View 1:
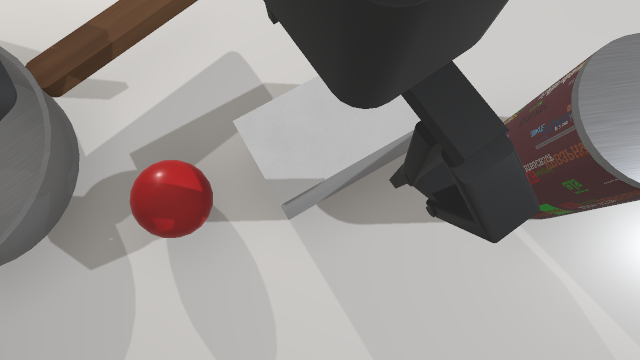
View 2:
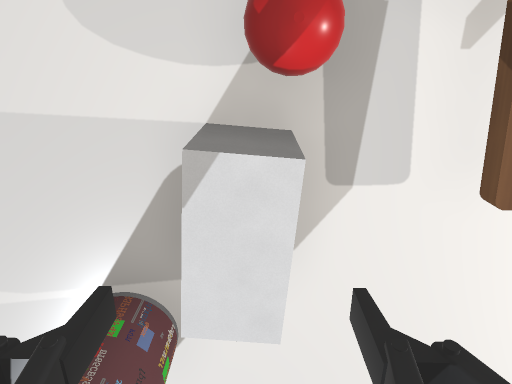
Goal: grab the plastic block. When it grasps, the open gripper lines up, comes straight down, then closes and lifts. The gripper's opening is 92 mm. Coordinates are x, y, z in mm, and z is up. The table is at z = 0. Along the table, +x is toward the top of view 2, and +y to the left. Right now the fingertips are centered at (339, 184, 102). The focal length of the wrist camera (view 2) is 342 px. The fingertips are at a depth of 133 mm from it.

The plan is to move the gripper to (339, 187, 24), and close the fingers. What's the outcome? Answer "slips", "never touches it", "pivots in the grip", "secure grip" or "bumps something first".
secure grip

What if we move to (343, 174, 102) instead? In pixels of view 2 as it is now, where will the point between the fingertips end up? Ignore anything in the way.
(259, 294)

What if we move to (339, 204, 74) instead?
(194, 262)
